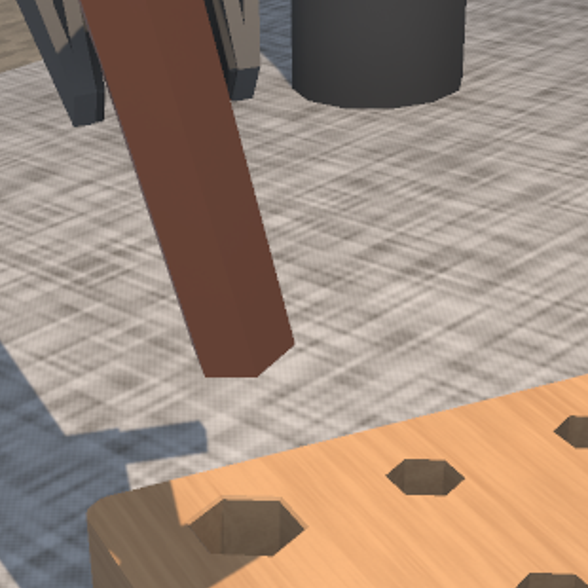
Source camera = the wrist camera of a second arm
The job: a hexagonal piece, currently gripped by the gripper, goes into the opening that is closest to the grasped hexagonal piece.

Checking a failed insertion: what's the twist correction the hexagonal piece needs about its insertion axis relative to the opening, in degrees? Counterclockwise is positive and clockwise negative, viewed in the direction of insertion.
11°

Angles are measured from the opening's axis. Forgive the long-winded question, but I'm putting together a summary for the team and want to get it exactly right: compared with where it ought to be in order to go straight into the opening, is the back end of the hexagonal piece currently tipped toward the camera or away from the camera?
Toward

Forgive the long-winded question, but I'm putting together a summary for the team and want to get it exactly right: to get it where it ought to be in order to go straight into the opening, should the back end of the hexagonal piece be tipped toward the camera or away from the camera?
Away

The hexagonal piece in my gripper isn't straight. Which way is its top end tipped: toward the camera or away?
Toward the camera.

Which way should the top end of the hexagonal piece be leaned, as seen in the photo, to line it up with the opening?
Right

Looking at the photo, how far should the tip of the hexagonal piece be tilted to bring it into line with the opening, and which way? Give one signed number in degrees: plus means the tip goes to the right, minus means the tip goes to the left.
-12°
